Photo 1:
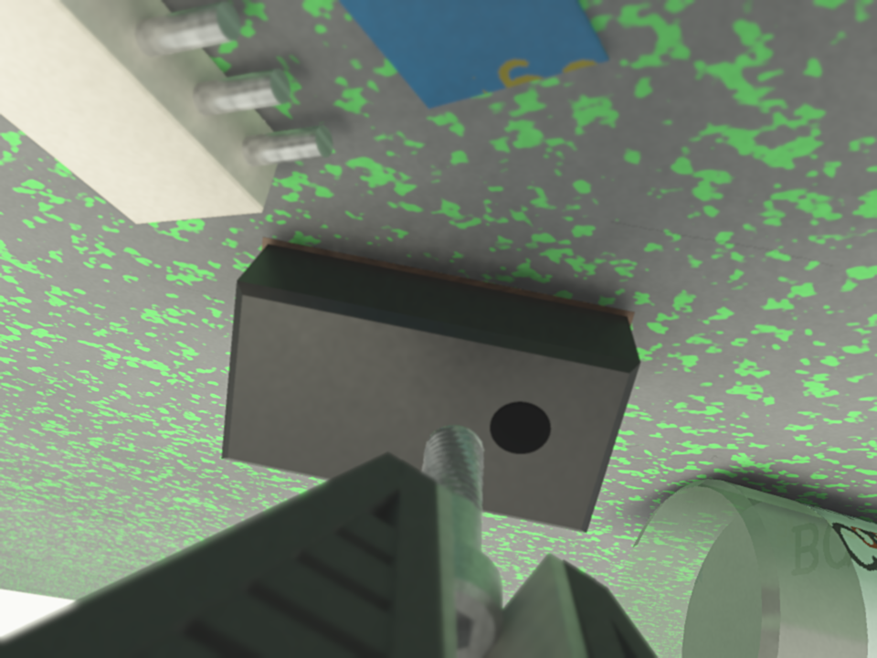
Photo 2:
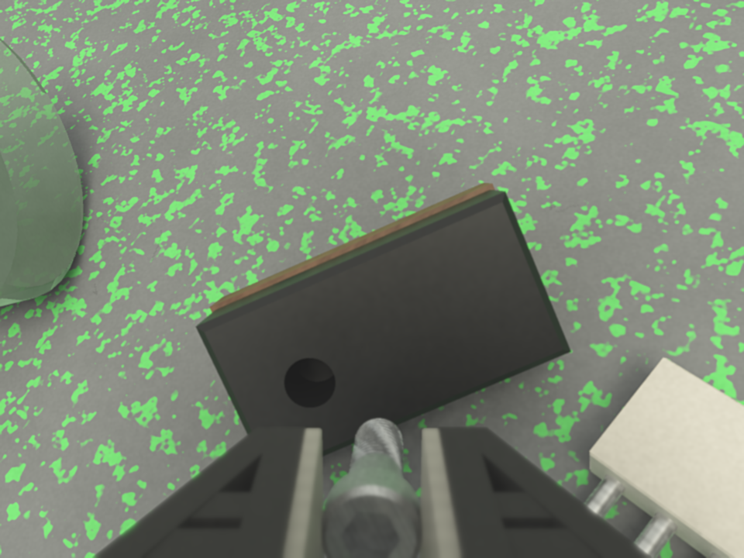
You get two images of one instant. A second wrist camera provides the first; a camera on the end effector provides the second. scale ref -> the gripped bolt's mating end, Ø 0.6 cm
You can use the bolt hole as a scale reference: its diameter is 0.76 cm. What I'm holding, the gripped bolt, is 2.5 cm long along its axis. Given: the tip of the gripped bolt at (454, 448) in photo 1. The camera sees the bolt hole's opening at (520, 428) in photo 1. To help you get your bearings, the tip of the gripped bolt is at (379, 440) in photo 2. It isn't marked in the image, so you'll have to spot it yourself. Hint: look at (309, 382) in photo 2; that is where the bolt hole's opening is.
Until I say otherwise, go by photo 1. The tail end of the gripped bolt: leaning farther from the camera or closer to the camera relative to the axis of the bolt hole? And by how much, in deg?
farther, 1°

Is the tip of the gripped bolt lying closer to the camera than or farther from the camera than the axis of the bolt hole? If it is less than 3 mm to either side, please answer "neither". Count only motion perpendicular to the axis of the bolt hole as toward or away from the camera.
closer

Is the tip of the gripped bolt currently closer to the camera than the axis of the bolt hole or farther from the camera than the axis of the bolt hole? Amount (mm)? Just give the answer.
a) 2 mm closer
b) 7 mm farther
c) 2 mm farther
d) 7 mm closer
d

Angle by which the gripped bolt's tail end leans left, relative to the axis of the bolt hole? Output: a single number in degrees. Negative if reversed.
-2

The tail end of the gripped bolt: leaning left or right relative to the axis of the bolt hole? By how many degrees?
right, 2°
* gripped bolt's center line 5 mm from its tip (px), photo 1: (452, 477)
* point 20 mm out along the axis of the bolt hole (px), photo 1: (520, 528)
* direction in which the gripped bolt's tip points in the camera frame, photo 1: [0.06, -0.43, 0.90]
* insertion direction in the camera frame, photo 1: [0.09, -0.41, 0.91]
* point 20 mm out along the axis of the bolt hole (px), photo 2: (295, 429)
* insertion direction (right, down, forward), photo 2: [0.00, -0.14, 0.99]
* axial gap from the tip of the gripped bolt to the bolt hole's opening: 17 mm
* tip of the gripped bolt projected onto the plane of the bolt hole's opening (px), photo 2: (377, 398)
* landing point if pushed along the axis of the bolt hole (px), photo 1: (464, 371)

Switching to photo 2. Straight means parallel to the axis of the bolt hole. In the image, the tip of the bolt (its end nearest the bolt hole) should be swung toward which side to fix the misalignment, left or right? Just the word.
left

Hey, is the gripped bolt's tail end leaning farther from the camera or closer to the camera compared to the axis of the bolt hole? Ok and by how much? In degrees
0°
